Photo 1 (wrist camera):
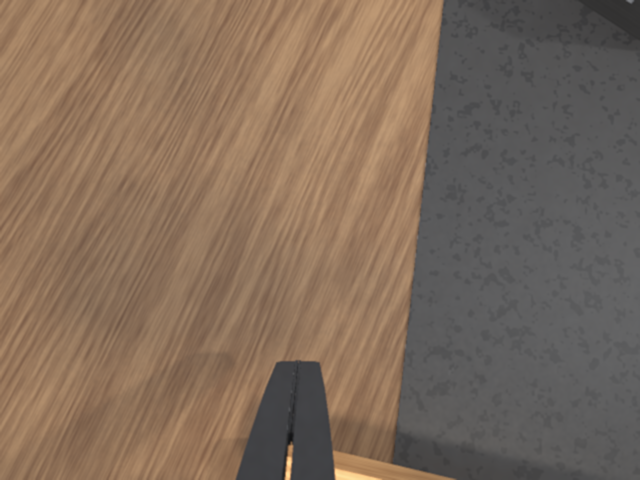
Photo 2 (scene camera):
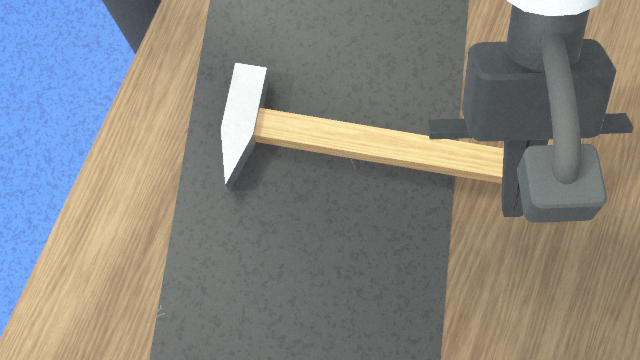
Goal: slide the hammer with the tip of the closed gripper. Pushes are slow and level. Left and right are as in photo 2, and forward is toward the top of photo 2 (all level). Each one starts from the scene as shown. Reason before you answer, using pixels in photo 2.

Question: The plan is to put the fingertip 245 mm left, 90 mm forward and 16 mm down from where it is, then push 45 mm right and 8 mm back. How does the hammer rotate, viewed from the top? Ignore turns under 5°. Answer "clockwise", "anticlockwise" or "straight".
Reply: Center of mass: (260, 120)
Path: (190, 107) to (246, 117)
The line of the push goes through the center of mass.
That leaves almost no lever to turn it.
Answer: straight

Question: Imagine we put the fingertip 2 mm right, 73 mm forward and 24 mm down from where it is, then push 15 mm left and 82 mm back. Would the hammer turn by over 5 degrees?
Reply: Center of mass: (260, 120)
Path: (502, 130) to (489, 232)
Looking along the push, its line passes 190 mm left of the center of mass.
Pushing on the left turns it clockwise.
Answer: Yes.

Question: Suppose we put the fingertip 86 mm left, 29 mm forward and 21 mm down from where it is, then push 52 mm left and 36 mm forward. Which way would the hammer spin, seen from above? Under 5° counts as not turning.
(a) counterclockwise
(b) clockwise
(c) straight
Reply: Center of mass: (260, 120)
Path: (392, 183) to (325, 140)
Looking along the push, its line passes 16 mm right of the center of mass.
Pushing on the right turns it counterclockwise.
Answer: a

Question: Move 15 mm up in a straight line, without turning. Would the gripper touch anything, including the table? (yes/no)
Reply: Path of the gripper's tip: (512, 215) to (517, 211)
Height above the table: 32 mm to 47 mm
Nothing is in the way.
Answer: no

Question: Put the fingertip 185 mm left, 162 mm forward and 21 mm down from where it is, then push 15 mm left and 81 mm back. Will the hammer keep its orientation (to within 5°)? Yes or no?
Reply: Center of mass: (260, 120)
Path: (267, 26) to (247, 120)
Looking along the push, its line passes 10 mm right of the center of mass.
Pushing on the right turns it counterclockwise.
Answer: No
